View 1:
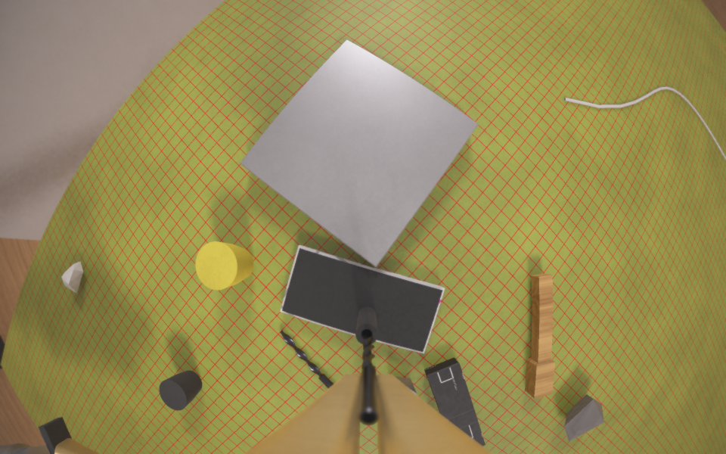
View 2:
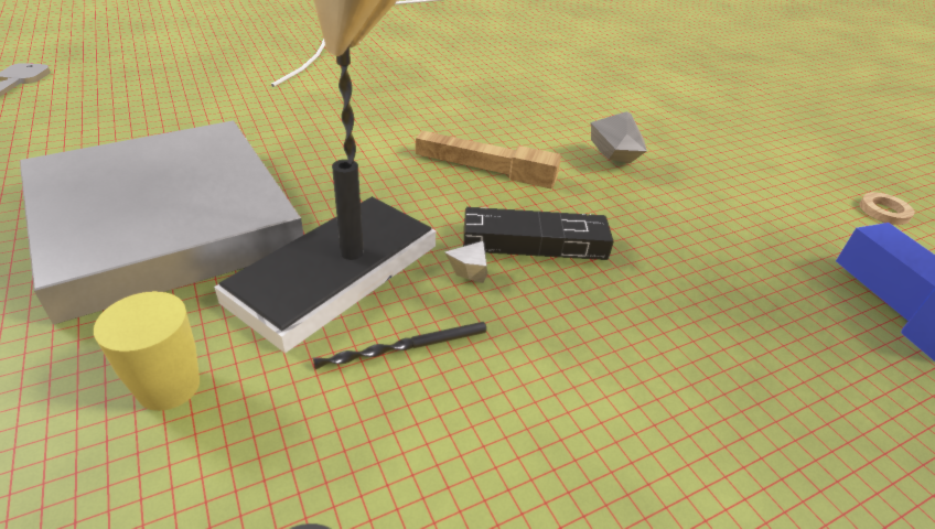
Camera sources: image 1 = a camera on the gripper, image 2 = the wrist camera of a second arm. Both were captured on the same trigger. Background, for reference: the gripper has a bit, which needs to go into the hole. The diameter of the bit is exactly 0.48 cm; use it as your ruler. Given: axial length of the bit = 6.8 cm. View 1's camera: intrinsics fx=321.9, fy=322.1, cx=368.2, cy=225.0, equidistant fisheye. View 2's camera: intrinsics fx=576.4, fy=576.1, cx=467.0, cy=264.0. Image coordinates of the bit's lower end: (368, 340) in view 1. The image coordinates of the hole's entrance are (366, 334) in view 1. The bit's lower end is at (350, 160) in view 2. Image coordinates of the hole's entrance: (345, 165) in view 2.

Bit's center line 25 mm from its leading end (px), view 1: (368, 359)
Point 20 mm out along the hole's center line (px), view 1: (366, 347)
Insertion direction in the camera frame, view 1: [0.00, 0.08, 1.00]
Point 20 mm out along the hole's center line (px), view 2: (341, 117)
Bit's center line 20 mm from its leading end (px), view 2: (347, 112)
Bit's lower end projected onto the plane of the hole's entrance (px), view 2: (351, 165)
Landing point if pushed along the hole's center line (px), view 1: (368, 339)
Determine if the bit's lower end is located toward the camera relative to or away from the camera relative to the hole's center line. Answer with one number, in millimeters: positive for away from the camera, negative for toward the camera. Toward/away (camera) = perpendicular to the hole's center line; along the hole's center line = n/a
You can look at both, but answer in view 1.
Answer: 2.1
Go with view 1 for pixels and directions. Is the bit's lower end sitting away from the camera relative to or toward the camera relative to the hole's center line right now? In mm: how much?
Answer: 2.1 mm away
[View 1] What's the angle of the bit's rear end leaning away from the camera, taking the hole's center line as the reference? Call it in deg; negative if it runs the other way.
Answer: 0.0
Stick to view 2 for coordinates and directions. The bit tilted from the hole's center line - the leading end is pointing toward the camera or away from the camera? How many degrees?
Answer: 0.0°
